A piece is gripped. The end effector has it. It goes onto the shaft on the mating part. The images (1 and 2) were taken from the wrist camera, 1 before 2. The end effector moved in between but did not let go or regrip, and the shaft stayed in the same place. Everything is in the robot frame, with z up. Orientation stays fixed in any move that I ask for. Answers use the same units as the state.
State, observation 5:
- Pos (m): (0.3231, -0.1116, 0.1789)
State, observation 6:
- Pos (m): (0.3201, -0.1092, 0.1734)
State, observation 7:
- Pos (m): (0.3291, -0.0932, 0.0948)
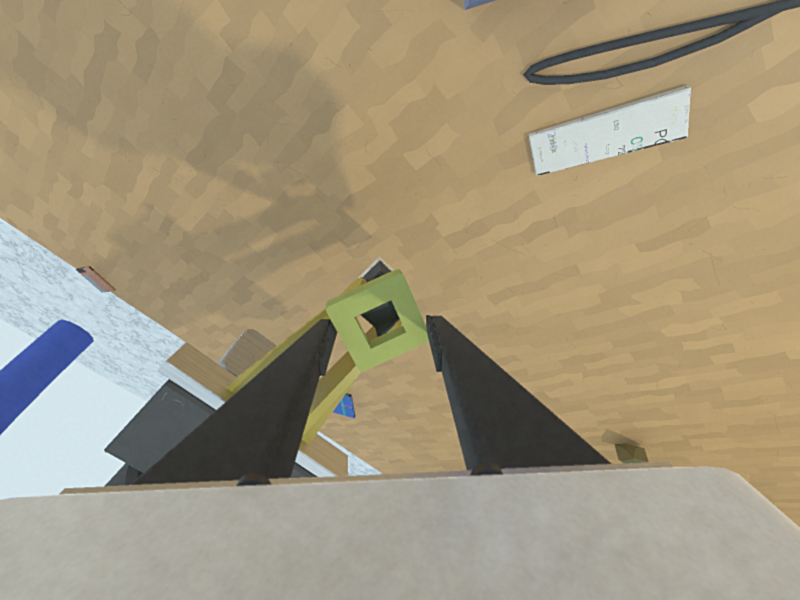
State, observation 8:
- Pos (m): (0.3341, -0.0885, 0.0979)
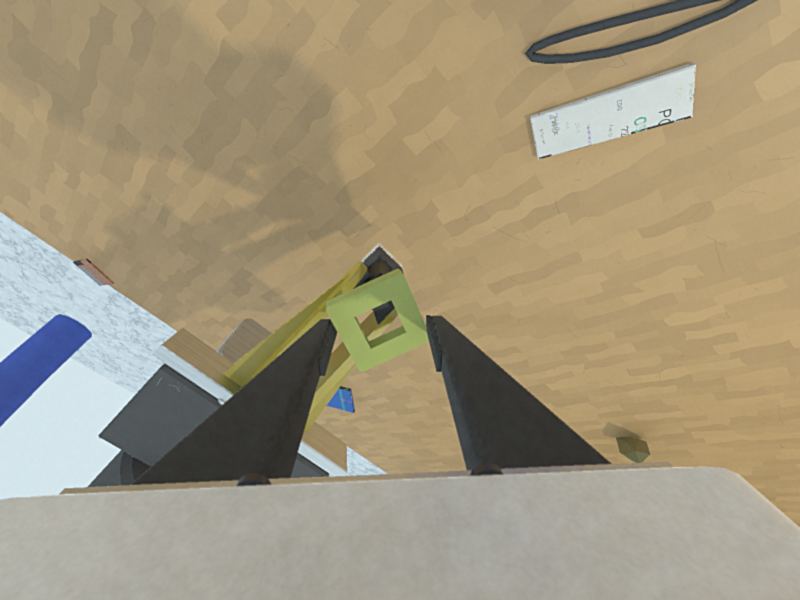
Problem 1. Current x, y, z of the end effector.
(0.3341, -0.0885, 0.0979)

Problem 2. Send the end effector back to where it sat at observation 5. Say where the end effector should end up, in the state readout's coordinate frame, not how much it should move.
(0.3231, -0.1116, 0.1789)
